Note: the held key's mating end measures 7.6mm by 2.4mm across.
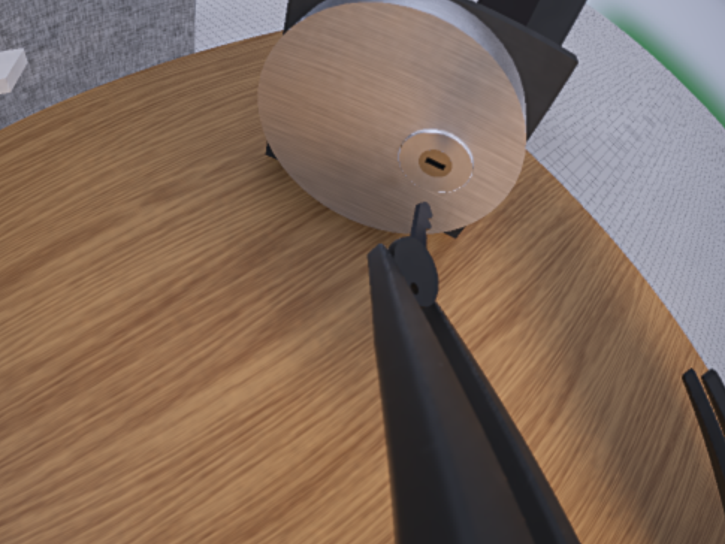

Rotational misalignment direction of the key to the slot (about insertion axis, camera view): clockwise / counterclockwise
clockwise
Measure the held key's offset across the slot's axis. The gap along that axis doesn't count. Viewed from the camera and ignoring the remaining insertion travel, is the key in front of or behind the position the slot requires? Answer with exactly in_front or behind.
behind
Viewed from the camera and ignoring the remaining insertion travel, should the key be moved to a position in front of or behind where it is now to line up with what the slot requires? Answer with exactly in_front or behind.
in_front
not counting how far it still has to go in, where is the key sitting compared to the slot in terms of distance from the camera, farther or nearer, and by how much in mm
farther, 4.5 mm
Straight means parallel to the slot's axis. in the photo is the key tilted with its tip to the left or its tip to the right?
left
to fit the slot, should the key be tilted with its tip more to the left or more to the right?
right
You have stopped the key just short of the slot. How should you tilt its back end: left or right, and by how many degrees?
Left, 5°
